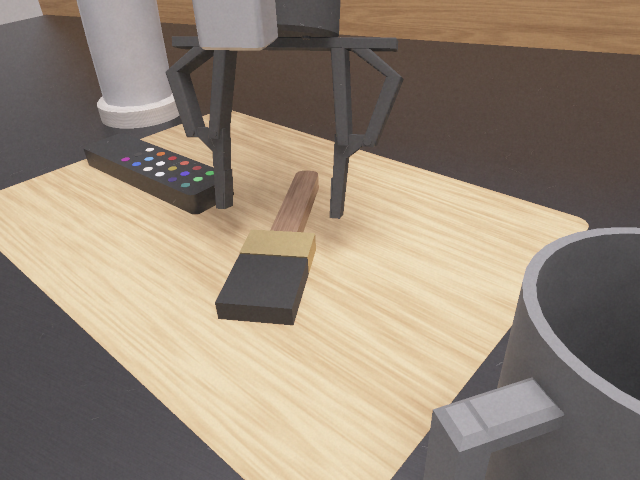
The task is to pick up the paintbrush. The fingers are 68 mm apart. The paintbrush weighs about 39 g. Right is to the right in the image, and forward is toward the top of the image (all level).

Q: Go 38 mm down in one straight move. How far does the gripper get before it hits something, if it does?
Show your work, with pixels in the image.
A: Path of the gripper's tip: (279, 211) to (284, 259)
Height above the table: 26 mm to -12 mm
After 25 mm, a finger hits the table at (229, 235).
Answer: About 25 mm
